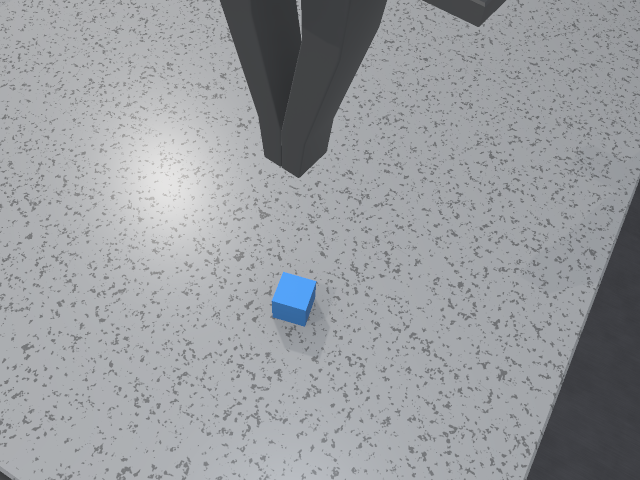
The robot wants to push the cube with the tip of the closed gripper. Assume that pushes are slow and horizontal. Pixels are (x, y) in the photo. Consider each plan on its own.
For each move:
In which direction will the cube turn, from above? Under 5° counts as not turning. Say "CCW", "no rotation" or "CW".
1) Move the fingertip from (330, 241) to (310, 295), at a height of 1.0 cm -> CW
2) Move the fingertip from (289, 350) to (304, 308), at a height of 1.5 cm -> CCW
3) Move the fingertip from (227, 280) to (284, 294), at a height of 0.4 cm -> CW
